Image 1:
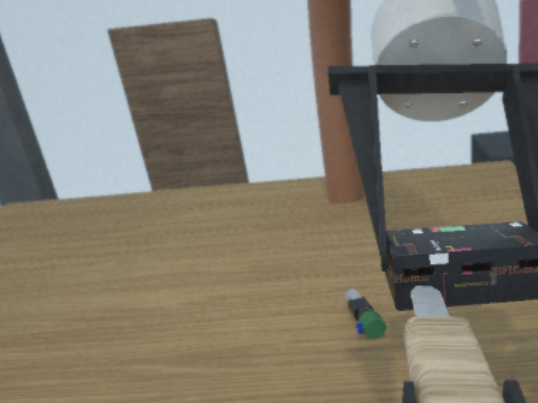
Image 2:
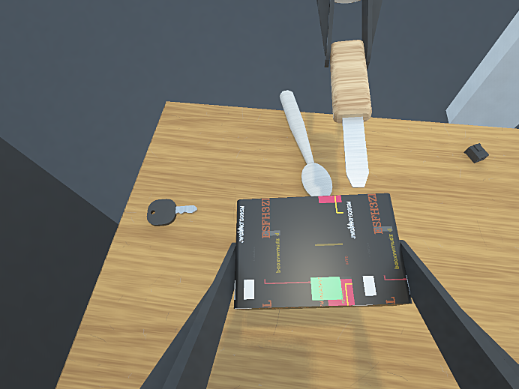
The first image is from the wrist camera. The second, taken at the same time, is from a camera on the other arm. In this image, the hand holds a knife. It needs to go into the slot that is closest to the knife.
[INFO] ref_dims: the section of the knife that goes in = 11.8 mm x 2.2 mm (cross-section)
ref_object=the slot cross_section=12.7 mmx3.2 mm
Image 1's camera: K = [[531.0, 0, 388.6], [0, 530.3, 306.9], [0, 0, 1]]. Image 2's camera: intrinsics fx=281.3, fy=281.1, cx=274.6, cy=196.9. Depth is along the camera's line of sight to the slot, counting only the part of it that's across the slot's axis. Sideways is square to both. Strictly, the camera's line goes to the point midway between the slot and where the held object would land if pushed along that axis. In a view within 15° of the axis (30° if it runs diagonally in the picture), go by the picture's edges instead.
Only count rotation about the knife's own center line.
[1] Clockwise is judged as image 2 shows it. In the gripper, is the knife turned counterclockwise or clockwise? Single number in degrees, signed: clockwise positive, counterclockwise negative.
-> -5
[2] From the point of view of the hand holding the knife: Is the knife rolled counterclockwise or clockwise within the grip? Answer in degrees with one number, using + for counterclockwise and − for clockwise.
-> -5
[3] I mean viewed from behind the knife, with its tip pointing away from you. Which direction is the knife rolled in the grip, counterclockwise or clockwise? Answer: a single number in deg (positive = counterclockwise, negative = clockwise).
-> -5
